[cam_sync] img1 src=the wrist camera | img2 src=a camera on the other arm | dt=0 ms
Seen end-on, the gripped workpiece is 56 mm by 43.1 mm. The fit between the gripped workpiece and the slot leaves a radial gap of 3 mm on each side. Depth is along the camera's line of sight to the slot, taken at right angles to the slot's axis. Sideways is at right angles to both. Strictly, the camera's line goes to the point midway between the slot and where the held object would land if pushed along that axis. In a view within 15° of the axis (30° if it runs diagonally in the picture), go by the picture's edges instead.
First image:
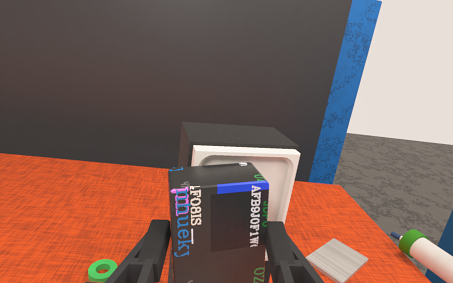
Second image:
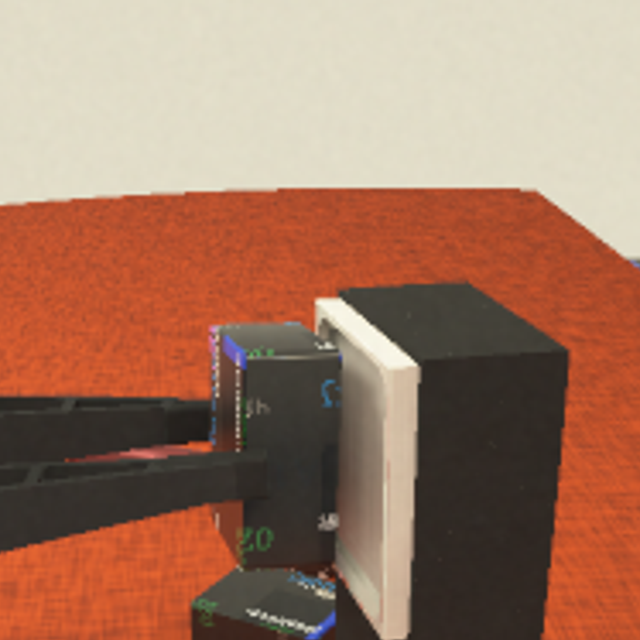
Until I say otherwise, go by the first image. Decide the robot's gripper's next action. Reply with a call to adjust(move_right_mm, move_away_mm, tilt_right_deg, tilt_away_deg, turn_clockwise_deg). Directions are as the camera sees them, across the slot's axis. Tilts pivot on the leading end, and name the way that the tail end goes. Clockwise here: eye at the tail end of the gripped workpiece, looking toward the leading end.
adjust(14.7, 8.7, 0, 4, 6)
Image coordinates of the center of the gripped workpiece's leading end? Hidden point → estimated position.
(211, 214)
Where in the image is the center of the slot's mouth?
(240, 211)
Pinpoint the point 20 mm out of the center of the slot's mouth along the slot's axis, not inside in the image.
(252, 234)
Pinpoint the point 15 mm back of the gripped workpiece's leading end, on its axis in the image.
(217, 230)
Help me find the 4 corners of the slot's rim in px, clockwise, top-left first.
(203, 158), (292, 160), (271, 255), (191, 260)
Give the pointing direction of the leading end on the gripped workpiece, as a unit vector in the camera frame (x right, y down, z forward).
[-0.22, -0.28, 0.94]
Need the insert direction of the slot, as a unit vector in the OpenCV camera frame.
[-0.25, -0.33, 0.91]
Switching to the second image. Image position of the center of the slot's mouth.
(348, 465)
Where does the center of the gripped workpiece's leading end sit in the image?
(316, 439)
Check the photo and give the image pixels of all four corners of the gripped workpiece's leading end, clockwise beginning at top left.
(298, 323), (341, 352), (335, 564), (295, 514)
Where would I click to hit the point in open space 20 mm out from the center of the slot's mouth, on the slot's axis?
(271, 474)
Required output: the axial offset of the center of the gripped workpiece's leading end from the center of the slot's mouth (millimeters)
3.1 mm
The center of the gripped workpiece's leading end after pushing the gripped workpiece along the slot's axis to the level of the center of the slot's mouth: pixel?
(328, 438)
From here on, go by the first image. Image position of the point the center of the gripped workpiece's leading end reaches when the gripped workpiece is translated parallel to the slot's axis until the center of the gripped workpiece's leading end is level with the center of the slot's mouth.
(210, 211)
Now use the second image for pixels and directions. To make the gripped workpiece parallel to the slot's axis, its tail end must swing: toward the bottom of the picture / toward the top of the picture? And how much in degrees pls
Down, 3.6°
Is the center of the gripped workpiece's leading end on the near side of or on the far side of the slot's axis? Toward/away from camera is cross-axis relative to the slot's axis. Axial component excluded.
Far side
